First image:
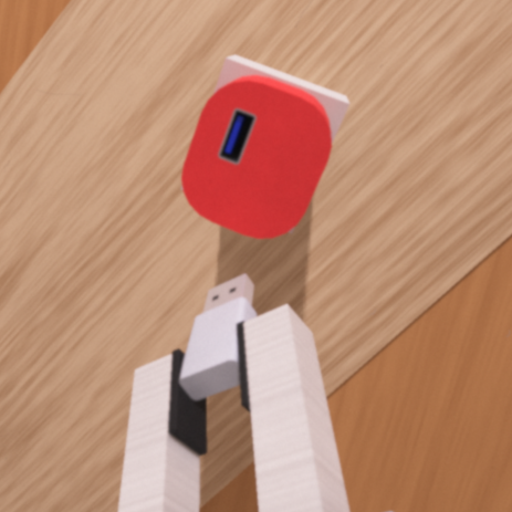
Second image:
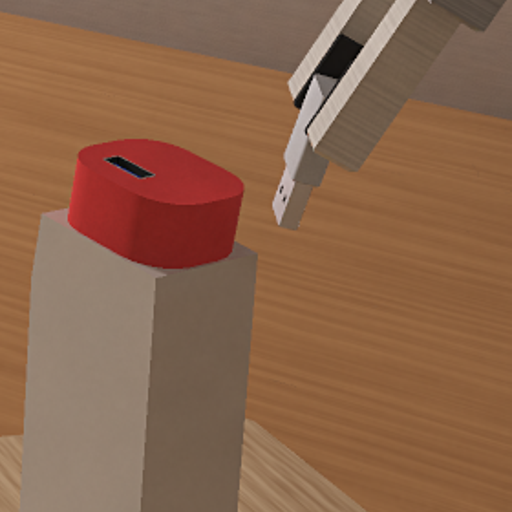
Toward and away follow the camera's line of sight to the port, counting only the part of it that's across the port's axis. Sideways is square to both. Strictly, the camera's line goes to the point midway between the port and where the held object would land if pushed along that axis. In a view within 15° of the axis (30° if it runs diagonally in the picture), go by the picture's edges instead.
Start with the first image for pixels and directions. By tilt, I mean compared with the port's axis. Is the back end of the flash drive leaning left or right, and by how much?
Right, 5.2°
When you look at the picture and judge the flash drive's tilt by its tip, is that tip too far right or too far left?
The tip is too far left.
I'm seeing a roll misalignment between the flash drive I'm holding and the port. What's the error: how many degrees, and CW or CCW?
38.8° CW
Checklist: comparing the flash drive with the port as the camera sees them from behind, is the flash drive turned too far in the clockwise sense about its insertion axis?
Yes
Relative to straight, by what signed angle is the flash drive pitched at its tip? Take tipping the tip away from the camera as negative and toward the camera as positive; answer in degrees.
+6.6°
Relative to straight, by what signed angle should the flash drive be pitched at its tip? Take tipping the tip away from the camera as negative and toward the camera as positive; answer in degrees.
-6.6°
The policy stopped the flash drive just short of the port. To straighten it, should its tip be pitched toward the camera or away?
Its tip should be pitched away from the camera.
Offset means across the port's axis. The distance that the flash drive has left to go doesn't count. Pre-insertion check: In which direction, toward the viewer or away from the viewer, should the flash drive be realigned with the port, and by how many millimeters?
Toward the viewer, 38.3 mm
